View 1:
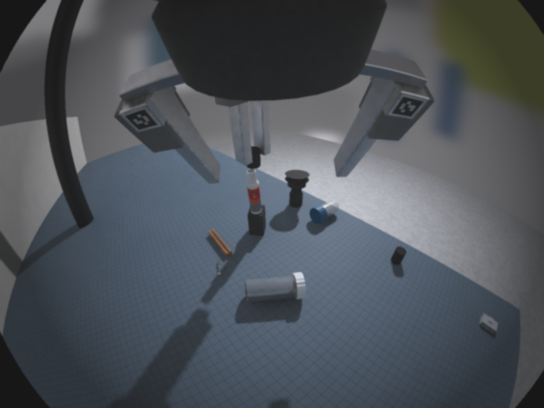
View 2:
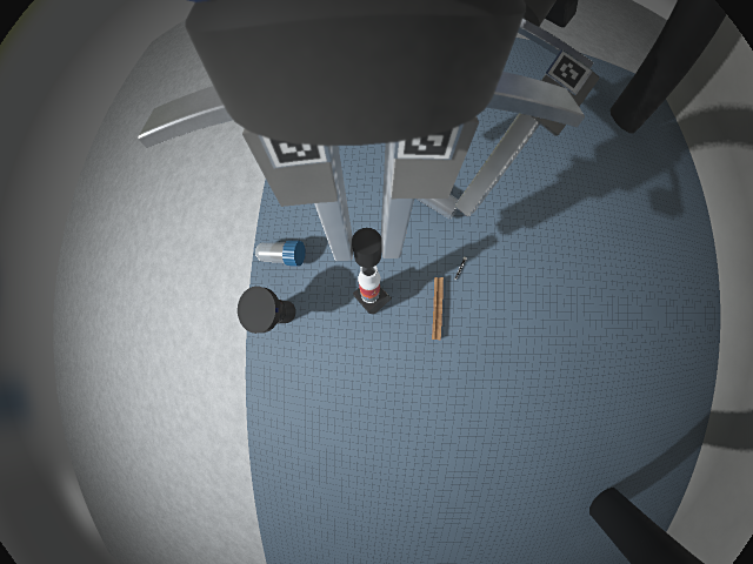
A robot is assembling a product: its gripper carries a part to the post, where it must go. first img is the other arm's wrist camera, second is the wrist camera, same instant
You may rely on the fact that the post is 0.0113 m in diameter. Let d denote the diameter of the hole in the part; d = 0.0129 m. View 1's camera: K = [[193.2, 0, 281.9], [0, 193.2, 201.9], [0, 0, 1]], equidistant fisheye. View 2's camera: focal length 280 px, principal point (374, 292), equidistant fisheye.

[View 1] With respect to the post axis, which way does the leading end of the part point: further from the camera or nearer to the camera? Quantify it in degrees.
further, 1 degree

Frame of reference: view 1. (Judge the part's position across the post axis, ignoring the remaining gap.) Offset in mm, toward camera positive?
4 mm

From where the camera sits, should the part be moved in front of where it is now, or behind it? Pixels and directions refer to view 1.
behind

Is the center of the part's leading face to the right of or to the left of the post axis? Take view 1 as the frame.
right

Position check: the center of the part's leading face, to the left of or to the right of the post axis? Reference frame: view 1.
right

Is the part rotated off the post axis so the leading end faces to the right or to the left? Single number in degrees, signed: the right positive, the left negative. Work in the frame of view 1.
-1
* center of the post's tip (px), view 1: (251, 170)
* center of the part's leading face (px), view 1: (253, 165)
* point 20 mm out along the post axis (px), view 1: (249, 156)
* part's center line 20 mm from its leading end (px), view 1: (252, 150)
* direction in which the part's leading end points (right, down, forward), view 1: [-0.03, 0.72, 0.69]
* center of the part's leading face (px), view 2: (367, 255)
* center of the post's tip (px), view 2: (368, 269)
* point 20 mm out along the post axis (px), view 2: (368, 258)
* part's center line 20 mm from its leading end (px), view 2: (366, 241)
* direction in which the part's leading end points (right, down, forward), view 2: [0.01, 0.28, 0.96]
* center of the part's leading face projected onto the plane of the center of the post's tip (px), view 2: (368, 261)
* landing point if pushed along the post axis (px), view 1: (254, 172)
